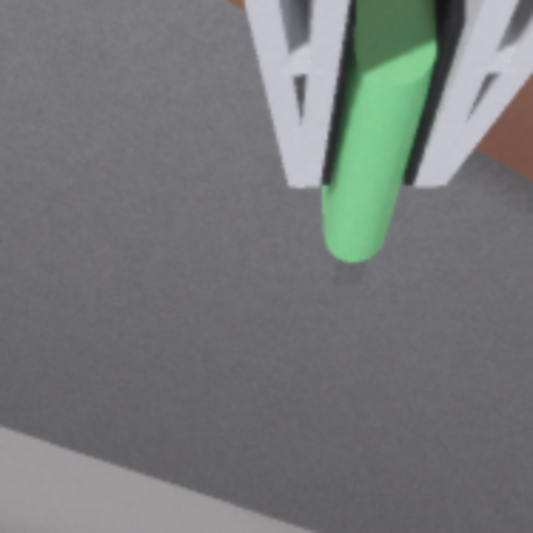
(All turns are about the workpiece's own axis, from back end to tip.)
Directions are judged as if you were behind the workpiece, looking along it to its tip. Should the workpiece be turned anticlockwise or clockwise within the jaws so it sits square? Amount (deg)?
clockwise, 4 degrees
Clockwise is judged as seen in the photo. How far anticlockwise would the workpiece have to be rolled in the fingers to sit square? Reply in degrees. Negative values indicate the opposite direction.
-4
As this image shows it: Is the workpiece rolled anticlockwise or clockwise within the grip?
anticlockwise
